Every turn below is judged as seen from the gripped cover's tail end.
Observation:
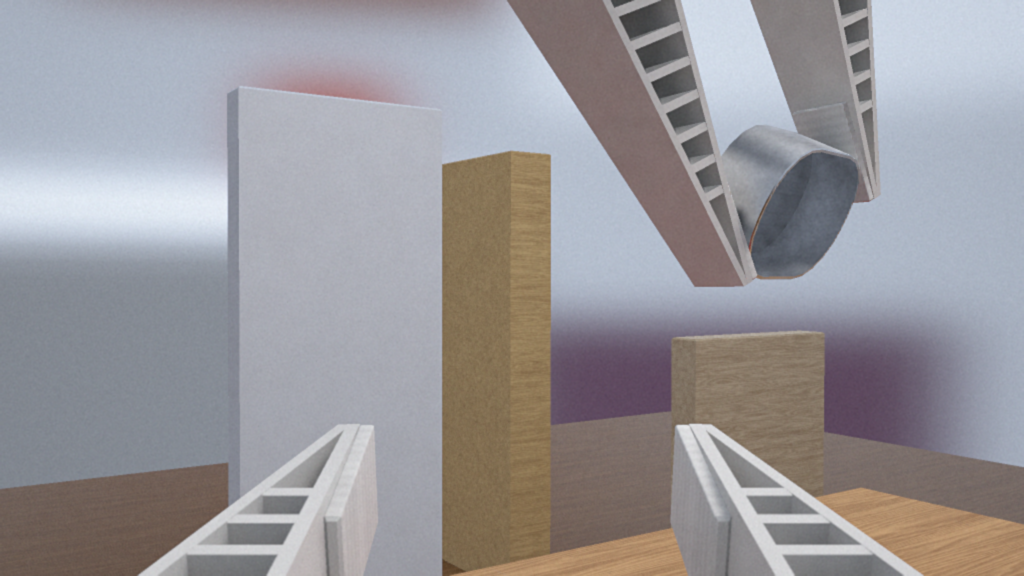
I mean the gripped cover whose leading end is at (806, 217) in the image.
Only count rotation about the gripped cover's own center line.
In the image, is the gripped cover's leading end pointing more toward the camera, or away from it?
toward
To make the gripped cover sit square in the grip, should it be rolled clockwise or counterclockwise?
clockwise
